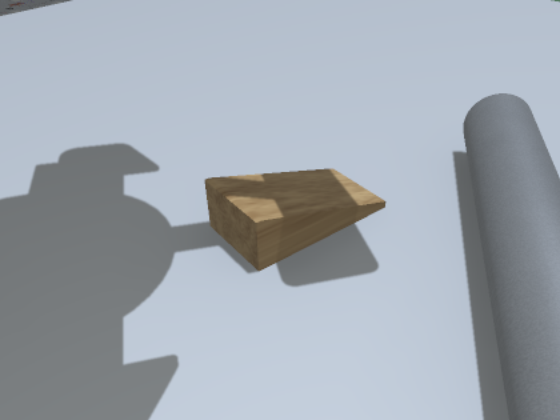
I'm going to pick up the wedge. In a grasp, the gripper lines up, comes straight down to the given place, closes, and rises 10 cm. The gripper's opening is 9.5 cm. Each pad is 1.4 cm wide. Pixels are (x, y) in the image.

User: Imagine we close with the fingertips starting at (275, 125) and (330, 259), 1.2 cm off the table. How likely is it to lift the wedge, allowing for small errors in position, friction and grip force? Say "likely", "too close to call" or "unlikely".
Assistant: unlikely
